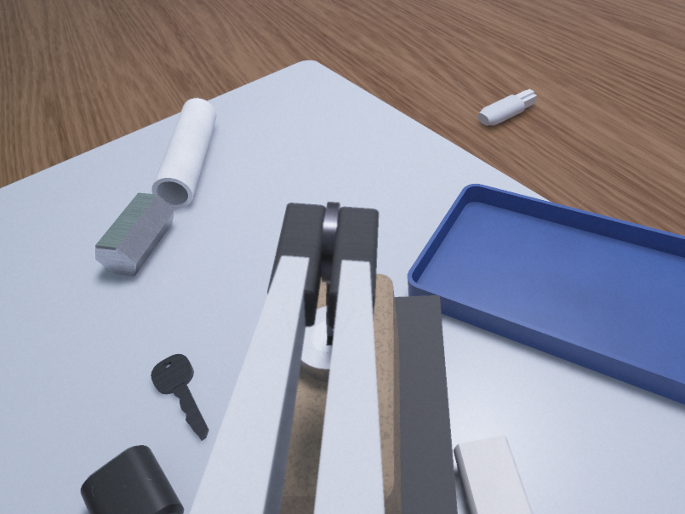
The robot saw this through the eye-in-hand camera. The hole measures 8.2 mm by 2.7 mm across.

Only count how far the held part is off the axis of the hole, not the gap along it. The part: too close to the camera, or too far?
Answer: Too close
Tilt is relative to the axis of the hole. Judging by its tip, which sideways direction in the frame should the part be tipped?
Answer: Right
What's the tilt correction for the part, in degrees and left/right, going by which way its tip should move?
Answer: 9° right
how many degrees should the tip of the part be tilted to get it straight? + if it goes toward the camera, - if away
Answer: +3°
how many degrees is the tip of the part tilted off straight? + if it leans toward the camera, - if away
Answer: -3°
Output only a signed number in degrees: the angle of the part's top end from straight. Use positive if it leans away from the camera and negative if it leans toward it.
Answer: -3
